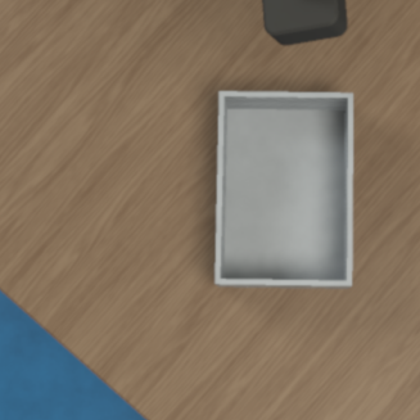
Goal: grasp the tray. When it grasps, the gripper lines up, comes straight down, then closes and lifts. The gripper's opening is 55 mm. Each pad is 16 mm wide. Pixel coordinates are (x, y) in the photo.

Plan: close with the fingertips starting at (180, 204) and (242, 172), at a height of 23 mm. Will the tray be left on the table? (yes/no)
no
